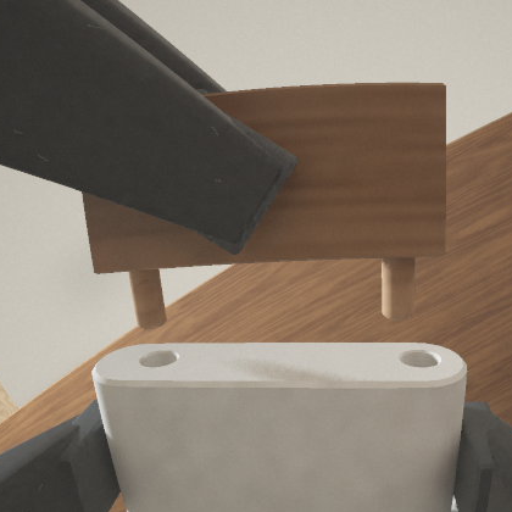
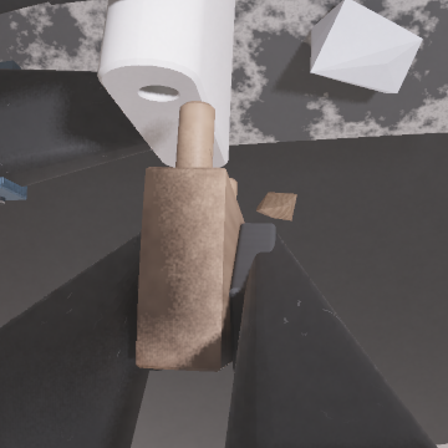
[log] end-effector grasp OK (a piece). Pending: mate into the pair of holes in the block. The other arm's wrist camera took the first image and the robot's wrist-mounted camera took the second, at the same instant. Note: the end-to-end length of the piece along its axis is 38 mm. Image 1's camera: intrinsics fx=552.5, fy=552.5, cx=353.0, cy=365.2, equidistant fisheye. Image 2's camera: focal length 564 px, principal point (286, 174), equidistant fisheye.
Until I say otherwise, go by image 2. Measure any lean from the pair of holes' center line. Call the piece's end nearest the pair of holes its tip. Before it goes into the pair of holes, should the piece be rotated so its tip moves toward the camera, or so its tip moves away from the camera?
It should be rotated so its tip moves toward the camera.

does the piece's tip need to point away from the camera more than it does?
no

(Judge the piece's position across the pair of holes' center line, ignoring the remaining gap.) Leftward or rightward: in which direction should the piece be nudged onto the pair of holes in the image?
Leftward

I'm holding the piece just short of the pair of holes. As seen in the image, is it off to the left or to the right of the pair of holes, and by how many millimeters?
To the right, 6.4 mm

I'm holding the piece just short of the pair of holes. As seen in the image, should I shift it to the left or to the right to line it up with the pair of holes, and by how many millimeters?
To the left, 6.4 mm

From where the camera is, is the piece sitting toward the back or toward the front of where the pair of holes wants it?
front
